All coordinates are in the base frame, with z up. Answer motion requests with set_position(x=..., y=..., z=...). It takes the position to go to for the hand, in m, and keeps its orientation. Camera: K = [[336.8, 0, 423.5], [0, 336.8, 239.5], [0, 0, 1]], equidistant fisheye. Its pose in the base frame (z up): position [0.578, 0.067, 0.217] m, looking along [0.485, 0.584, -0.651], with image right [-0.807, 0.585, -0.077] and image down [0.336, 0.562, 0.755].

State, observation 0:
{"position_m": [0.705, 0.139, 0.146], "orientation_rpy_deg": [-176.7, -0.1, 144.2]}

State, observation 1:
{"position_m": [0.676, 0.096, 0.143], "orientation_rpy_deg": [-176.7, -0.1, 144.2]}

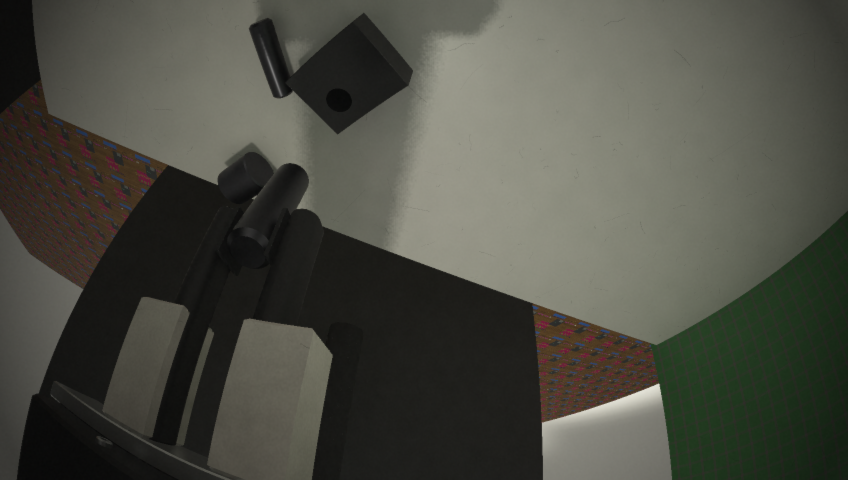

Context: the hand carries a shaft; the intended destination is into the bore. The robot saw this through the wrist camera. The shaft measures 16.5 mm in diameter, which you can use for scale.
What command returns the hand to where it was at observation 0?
set_position(x=0.705, y=0.139, z=0.146)
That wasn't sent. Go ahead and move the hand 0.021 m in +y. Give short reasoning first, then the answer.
Now at [0.676, 0.096, 0.143]
Move by [0.000, 0.021, 0.000]
x: 0.676 + 0.000 = 0.676
y: 0.096 + 0.021 = 0.117
z: 0.143 + 0.000 = 0.143
So: set_position(x=0.676, y=0.117, z=0.143)
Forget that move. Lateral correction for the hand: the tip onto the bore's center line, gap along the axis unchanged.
set_position(x=0.676, y=0.096, z=0.143)
